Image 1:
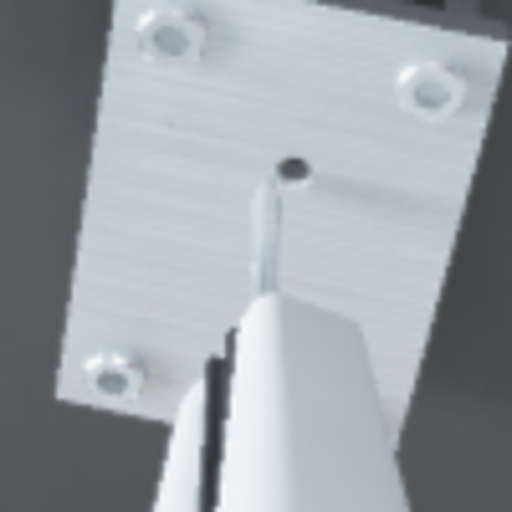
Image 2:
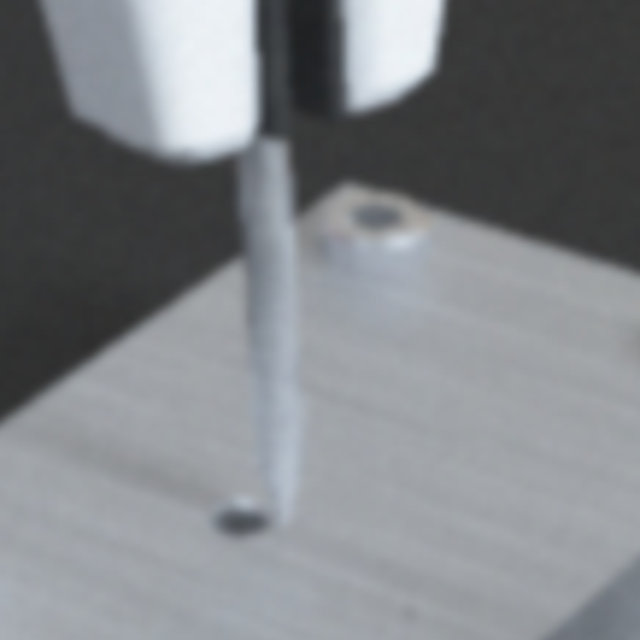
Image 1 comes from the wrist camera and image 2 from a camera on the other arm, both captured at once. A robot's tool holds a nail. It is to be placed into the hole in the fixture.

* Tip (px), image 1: (268, 174)
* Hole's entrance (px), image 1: (294, 172)
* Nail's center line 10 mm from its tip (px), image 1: (266, 252)
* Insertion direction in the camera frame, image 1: [0.13, -0.46, 0.88]
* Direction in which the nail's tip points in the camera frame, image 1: [0.03, -0.53, 0.85]
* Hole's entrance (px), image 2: (239, 518)
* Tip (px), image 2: (283, 522)
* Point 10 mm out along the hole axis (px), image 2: (238, 347)
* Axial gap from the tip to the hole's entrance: 0.2 mm
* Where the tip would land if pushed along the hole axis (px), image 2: (283, 525)
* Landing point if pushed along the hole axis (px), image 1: (268, 172)
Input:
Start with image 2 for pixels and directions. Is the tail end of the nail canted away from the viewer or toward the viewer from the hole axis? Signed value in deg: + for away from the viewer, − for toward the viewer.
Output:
6
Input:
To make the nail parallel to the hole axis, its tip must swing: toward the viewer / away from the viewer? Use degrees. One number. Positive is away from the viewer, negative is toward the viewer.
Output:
6
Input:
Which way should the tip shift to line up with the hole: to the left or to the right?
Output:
Left
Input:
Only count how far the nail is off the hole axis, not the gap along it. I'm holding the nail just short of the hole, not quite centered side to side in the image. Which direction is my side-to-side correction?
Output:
Leftward.
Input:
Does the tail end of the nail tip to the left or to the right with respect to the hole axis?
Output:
Left
